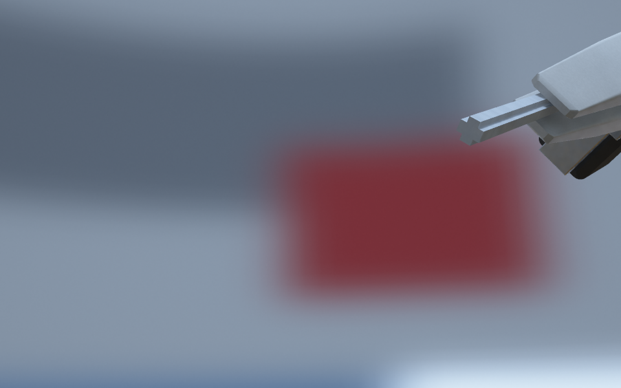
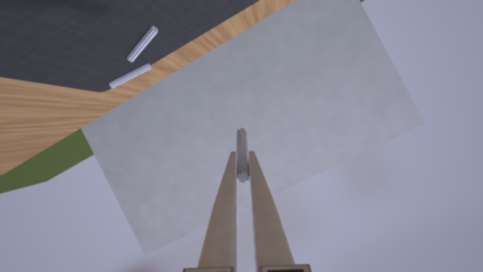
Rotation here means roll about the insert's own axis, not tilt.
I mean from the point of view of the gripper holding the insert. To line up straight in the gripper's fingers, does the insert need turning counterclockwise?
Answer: Yes
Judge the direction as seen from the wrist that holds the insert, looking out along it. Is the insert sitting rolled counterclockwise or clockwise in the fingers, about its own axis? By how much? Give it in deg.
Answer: 17° clockwise
